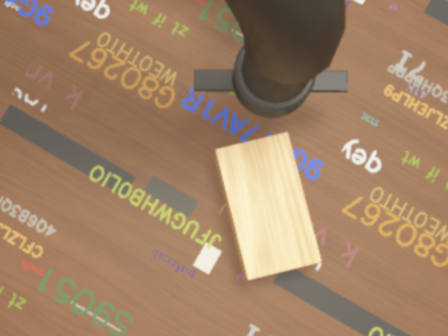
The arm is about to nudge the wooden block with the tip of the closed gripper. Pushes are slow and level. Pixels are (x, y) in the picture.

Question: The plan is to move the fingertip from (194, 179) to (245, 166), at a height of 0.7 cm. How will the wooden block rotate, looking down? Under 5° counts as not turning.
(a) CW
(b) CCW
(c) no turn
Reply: a
